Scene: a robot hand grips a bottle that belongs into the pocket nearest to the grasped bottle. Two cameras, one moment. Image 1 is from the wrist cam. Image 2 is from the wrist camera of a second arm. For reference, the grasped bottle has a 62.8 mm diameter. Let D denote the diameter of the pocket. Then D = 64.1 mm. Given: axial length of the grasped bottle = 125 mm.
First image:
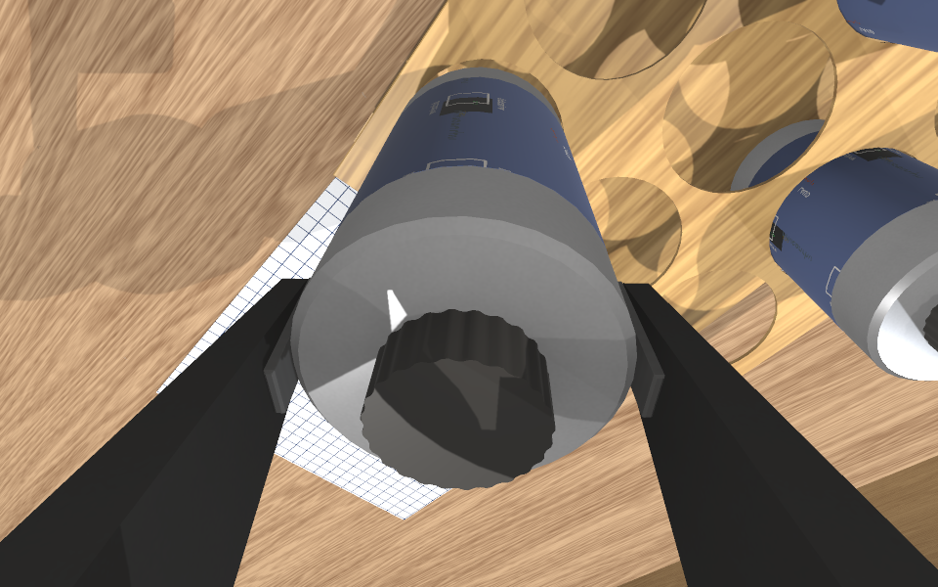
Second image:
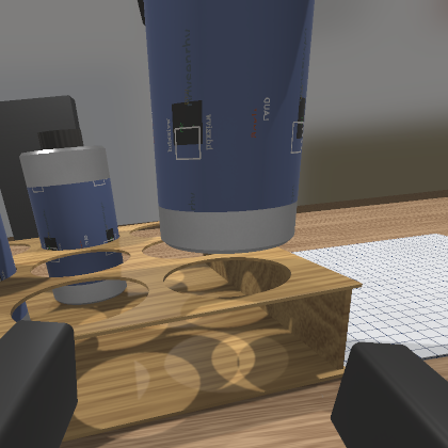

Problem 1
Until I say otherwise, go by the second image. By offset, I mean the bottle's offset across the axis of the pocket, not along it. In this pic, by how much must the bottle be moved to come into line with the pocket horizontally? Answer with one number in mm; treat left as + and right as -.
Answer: +0.8 mm
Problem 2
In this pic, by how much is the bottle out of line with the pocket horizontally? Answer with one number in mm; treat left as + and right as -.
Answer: -0.8 mm
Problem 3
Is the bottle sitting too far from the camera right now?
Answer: No
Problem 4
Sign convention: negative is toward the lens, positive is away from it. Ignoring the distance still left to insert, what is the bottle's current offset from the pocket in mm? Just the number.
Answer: -2.6
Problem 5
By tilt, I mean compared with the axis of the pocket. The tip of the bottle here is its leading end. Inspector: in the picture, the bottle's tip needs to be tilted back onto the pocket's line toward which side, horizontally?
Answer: Right
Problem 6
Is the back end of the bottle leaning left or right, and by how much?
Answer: Right, 2°
